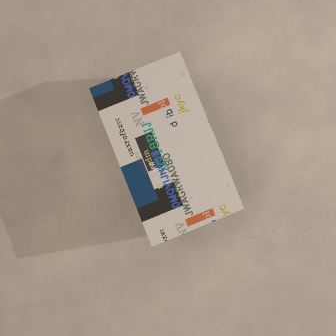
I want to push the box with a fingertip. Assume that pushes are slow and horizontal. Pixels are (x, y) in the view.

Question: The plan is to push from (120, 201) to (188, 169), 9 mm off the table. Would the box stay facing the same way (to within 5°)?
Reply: No.
